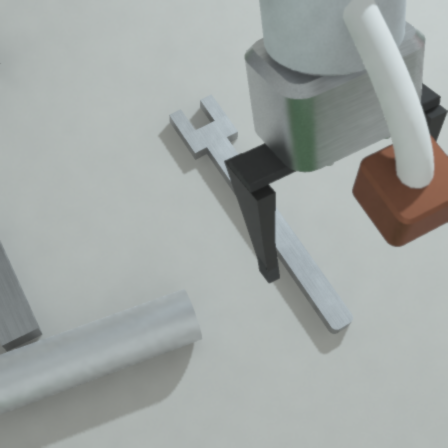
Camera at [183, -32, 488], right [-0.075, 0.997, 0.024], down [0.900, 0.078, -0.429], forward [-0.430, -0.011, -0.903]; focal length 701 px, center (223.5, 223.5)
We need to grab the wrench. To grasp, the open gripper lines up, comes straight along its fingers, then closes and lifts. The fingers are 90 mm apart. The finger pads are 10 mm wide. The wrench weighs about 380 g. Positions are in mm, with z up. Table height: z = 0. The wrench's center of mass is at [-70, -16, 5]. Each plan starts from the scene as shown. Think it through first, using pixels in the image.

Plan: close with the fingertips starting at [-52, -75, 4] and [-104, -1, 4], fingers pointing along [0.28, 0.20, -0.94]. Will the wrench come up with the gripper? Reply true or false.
Open fingertips: [176, 215] and [274, 164]
Their height above the table: 4 mm
Way in: clear.
The fingers overlap it by 9 mm from their tips.
Width at the pads: 19 mm
Once gripped, the pads press on it about 5° from head-on.
Weight: about 380 g
Center of mass: [254, 200]
The pads can hold that.
Answer: true

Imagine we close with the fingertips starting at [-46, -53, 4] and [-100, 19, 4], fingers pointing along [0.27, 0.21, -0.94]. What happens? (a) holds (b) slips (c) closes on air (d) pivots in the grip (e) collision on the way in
Open fingertips: [203, 225] and [299, 170]
Their height above the table: 4 mm
Way in: clear.
The fingers overlap it by 9 mm from their tips.
Width at the pads: 18 mm
Once gripped, the pads press on it head-on.
Weight: about 380 g
Center of mass: [254, 200]
The pads can hold that.
Answer: a

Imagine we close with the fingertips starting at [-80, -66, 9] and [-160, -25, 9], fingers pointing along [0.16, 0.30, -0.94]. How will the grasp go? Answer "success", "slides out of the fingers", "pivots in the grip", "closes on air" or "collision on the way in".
Open fingertips: [190, 181] and [250, 100]
Their height above the table: 9 mm
Way in: clear.
The fingers overlap it by 3 mm from their tips.
They meet a corner or a slope.
That's too steep for friction to hold.
Answer: slides out of the fingers
